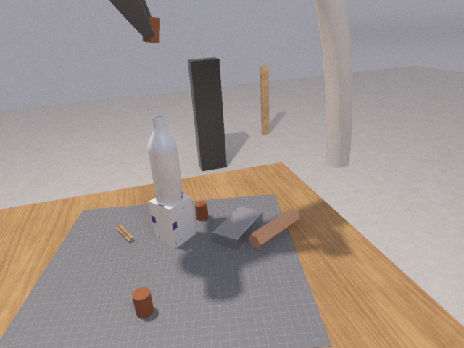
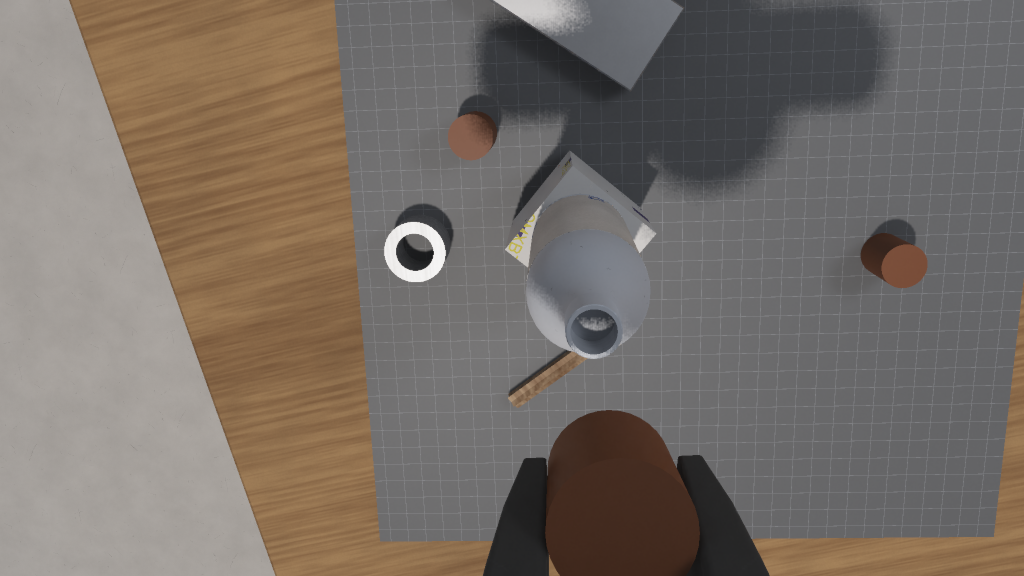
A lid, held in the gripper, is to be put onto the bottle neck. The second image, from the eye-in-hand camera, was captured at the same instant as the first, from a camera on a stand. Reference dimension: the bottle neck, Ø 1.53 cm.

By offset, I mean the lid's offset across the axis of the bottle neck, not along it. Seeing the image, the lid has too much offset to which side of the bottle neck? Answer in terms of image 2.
The left

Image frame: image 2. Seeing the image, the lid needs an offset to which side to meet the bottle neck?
The right

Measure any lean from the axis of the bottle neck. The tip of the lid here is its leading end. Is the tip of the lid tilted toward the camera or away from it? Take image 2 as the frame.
away

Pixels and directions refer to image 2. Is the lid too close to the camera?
Yes.

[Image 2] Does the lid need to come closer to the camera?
No.
